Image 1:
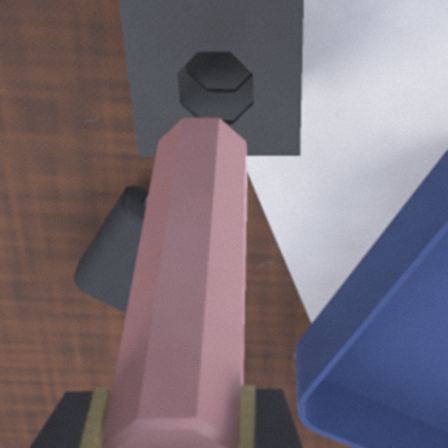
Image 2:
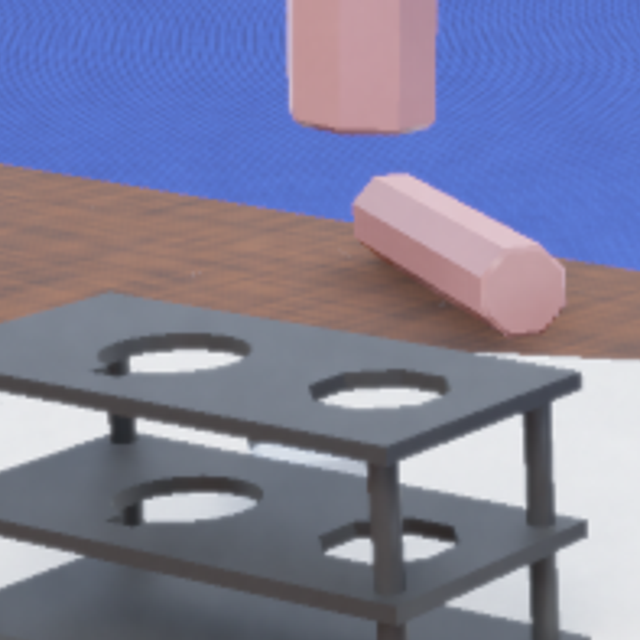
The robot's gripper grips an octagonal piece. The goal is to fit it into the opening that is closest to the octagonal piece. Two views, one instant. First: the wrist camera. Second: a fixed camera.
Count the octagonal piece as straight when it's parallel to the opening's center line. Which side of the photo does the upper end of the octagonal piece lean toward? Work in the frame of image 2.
The right.
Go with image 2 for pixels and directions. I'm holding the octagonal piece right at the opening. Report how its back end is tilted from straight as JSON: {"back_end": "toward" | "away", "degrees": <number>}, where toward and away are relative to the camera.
{"back_end": "toward", "degrees": 3}
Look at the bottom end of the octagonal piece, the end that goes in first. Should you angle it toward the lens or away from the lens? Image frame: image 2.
toward
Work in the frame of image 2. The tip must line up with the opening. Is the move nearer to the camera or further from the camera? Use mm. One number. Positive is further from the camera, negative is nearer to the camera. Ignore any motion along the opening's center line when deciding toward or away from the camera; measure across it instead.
1
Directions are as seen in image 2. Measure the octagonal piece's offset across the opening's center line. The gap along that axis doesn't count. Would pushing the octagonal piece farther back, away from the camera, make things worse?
No
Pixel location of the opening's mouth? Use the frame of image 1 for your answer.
(215, 89)
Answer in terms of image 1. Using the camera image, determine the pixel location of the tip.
(203, 155)
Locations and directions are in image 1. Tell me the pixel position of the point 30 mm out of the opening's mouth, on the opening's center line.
(210, 132)
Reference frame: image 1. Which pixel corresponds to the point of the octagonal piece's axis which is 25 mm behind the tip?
(198, 211)
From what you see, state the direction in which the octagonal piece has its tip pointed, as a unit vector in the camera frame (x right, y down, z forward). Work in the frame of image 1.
[-0.04, -0.69, 0.73]
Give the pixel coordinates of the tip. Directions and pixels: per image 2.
(361, 121)
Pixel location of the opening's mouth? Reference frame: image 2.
(379, 388)
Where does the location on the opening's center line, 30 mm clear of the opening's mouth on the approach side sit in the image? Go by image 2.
(368, 201)
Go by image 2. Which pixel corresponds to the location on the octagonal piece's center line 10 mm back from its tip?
(361, 55)
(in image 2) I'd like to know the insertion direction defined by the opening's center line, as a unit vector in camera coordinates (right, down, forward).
[-0.01, 0.92, 0.39]
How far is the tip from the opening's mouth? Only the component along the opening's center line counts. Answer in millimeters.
43 mm
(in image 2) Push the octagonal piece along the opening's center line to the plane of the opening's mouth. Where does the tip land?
(378, 389)
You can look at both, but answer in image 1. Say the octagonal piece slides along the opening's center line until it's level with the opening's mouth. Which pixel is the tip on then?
(212, 90)
